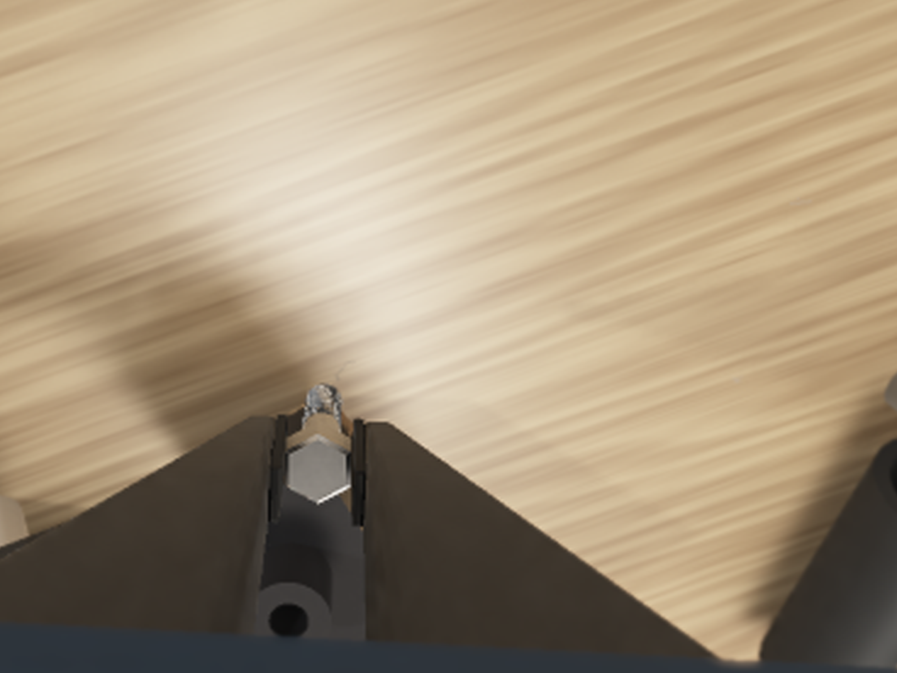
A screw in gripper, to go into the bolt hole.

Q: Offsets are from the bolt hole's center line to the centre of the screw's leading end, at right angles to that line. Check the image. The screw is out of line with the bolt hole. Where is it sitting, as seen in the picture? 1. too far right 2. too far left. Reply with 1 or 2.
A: 1
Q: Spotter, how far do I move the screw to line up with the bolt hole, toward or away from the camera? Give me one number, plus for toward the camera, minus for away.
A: -45.3 mm
